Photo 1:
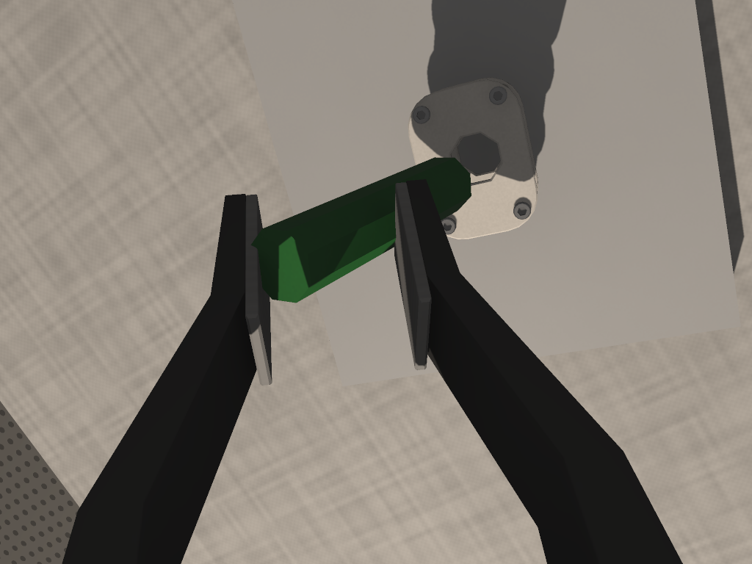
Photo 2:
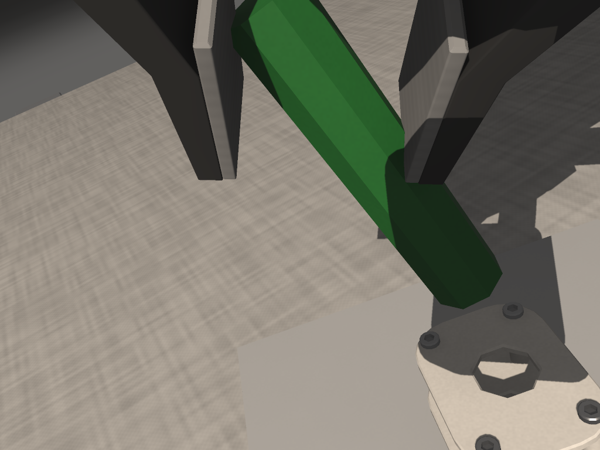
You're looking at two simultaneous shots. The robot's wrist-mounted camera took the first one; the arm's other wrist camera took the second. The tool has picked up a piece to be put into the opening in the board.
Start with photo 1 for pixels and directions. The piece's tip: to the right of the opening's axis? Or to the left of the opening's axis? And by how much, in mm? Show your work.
Leading end at (446, 184), opening at (475, 158)
Gap along the axis ≈ 31.6 mm
Pushed straight in, it lands at (459, 166)
Its miss has a component of 15.6 px to the left
Scale that way ≈ 3.35 px/mm
Offset = 15.6 / 3.35 = 4.7 mm
Answer: left, 4.7 mm
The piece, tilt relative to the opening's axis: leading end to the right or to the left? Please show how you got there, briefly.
Leading end at (446, 184)
50 mm back along its center line: (339, 236)
If it were straight, that would be at (413, 227)
The difference has a component of 77.8 px to the left
At about 4.83 px/mm, that's 77.8 / 4.83 = 16.1 mm
Its rear end leans asin(16.1 / 50) = 19° that way, so its leading end points to the right
Answer: right
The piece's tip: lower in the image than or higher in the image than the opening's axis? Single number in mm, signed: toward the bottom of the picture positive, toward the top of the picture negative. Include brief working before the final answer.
Leading end at (446, 184), opening at (475, 158)
Gap along the axis ≈ 31.6 mm
Pushed straight in, it lands at (459, 166)
Its miss has a component of 7.7 px toward the bottom of the picture
Scale that way ≈ 3.35 px/mm
Offset = 7.7 / 3.35 = 2.3 mm
Answer: 2.3
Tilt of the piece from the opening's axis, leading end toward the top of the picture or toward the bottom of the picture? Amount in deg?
up, 4°
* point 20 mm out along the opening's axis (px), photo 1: (468, 169)
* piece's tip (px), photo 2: (467, 279)
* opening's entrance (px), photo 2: (505, 369)
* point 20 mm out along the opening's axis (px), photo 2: (495, 308)
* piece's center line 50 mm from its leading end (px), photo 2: (332, 98)
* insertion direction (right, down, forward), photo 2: [0.29, 0.80, 0.52]
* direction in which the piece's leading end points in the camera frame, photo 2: [0.59, 0.65, 0.48]
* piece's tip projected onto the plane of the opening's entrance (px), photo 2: (486, 380)
